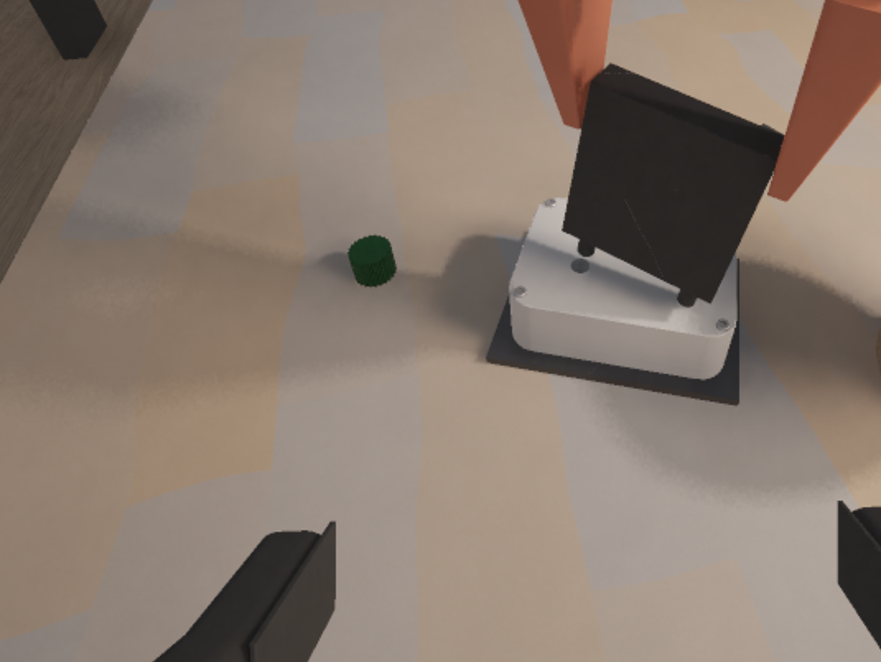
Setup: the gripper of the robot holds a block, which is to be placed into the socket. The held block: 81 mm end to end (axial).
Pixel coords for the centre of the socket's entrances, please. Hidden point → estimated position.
(634, 274)
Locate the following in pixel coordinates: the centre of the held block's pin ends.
(634, 275)
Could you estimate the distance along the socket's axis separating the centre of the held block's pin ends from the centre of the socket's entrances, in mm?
3.3
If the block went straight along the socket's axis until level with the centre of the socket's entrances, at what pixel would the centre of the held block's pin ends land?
(634, 281)
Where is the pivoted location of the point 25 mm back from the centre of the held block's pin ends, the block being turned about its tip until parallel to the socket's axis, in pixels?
(640, 230)
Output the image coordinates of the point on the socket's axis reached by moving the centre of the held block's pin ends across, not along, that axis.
(635, 268)
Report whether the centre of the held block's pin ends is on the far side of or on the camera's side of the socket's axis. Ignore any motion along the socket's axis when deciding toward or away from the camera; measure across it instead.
camera's side
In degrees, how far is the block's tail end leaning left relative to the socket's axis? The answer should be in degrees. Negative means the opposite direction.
-7
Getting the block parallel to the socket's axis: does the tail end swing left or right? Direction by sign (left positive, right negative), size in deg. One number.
7
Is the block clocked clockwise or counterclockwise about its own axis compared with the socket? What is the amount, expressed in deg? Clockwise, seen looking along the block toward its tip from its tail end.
16° clockwise
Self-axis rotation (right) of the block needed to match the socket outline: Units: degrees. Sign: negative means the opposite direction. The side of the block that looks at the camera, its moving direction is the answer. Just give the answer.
16
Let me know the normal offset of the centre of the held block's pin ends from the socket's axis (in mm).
3.5
